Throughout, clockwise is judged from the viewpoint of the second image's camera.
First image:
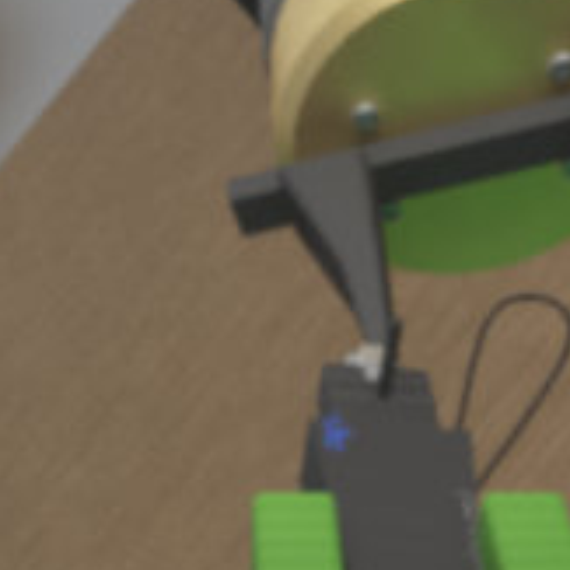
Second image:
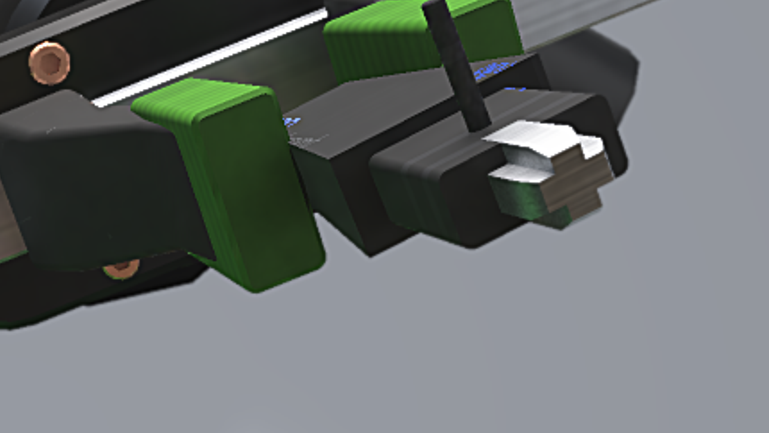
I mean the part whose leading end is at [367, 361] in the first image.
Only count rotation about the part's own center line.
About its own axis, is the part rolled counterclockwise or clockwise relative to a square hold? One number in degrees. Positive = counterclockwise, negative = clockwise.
5
